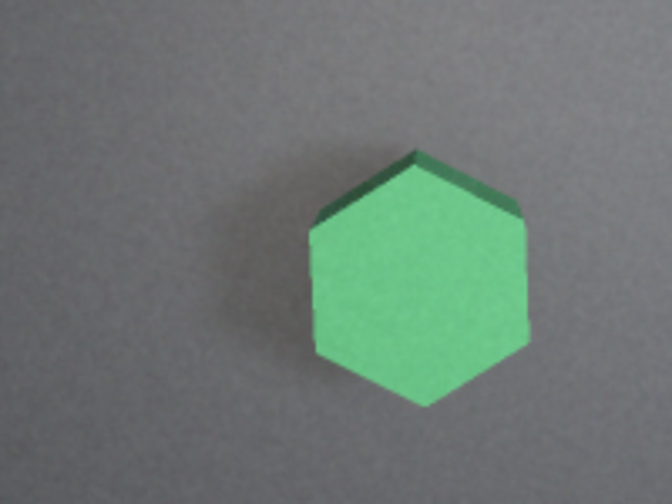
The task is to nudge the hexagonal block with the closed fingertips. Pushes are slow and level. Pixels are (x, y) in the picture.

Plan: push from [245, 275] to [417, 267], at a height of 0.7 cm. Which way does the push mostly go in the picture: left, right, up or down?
right

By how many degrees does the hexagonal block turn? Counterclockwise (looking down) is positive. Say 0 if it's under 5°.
0
